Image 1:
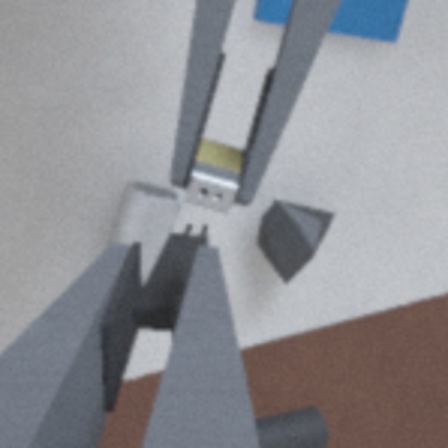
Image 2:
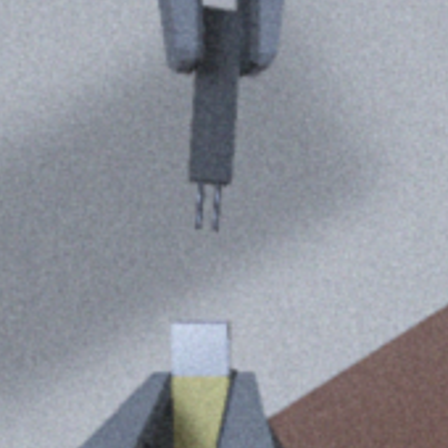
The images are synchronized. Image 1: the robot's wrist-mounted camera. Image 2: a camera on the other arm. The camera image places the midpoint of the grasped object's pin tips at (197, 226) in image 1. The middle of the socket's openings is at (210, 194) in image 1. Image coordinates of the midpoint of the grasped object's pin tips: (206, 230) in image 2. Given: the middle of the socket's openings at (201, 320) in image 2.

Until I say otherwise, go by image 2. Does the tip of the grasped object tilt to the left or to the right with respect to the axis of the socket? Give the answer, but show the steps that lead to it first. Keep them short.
Tip at (206, 230)
30 mm back along its center line: (219, 24)
If it were straight, that would be at (204, 20)
The difference has a component of 15.9 px to the right
At about 6.9 px/mm, that's 15.9 / 6.9 = 2.3 mm
Its back end leans asin(2.3 / 30) = 4° that way, so its tip points to the left
=> left
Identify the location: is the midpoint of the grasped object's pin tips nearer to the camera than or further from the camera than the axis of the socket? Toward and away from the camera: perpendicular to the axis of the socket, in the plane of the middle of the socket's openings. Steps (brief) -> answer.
Image 2: tip at (206, 230), socket at (201, 320)
Image 1: tip at (197, 226), socket at (210, 194)
Let g be the gap along the axis, d the offset away from image 2's camera, and s the offset to the right in image 2
s ≈ 1.0 mm
In image 2 it looks 13.4 mm out along the axis: 1.0 g + 0.07 d = 13.4
In image 1 it looks 5.5 mm out along the axis: 0.32 g + 0.95 d + 0.05 s = 5.5
Solving: g = 13.3 mm, d = 1.3 mm
=> further
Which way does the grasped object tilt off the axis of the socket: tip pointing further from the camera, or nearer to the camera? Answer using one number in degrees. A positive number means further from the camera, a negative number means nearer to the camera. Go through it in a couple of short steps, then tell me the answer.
If it were straight, the grasped object would be seen about 92° from end-on
It's seen about 95° from end-on
Its back end leans 95 - 92 = 3° further from the camera, so its tip points nearer to the camera
=> -3
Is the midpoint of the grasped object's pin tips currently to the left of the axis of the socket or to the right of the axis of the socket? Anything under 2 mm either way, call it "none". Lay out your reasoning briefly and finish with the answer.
Tip at (206, 230), socket at (201, 320)
Gap along the axis ≈ 13.3 mm
Pushed straight in, it lands at (208, 319)
Its miss has a component of 6.4 px to the right
Scale that way ≈ 6.71 px/mm
Offset = 6.4 / 6.71 = 1.0 mm
=> none
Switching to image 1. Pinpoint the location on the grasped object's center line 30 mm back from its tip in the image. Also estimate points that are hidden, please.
(159, 313)
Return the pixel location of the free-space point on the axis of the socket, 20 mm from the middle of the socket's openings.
(201, 234)
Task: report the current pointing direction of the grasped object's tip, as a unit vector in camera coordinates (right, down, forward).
[0.09, -0.38, 0.92]
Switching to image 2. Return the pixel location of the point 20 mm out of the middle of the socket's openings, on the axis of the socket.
(199, 183)
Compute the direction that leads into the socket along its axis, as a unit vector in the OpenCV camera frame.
[0.00, 0.99, 0.12]
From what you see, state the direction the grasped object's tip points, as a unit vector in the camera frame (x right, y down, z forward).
[-0.07, 1.00, 0.06]
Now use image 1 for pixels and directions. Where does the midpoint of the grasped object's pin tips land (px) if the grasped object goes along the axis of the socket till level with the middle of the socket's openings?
(204, 200)
